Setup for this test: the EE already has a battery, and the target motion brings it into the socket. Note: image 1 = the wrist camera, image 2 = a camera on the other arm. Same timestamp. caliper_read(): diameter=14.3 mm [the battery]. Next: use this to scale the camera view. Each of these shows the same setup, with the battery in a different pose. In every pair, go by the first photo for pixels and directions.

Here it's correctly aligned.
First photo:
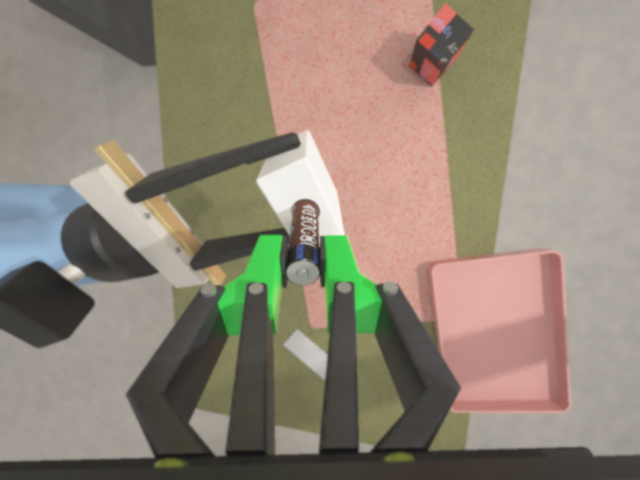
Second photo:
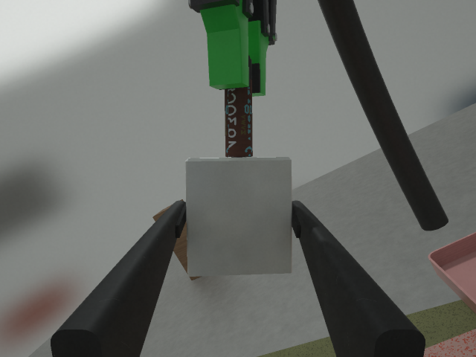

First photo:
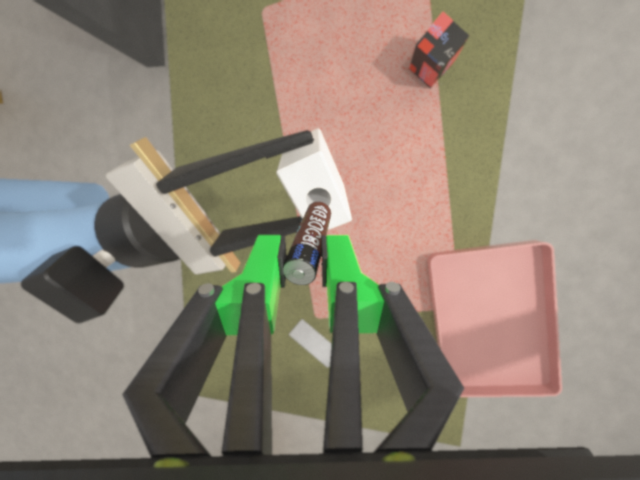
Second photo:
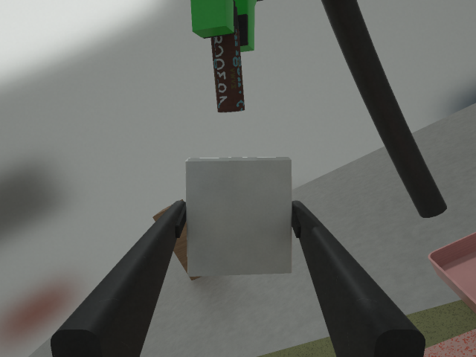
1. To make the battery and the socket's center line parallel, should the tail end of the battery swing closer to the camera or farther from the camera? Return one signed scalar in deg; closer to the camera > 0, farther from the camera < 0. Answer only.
-1
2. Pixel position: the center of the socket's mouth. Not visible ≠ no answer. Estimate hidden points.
(318, 199)
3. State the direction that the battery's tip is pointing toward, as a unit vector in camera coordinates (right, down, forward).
[0.16, -0.58, 0.80]

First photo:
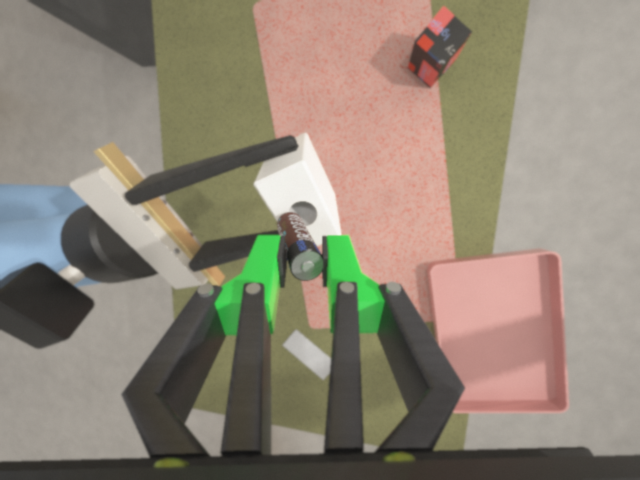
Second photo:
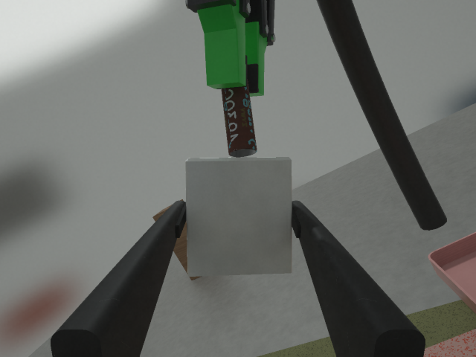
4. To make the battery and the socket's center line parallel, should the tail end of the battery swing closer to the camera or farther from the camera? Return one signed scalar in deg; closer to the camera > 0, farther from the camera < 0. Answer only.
-13
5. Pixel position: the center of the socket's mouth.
(302, 214)
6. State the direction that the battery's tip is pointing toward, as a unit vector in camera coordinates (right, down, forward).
[-0.25, -0.40, 0.88]
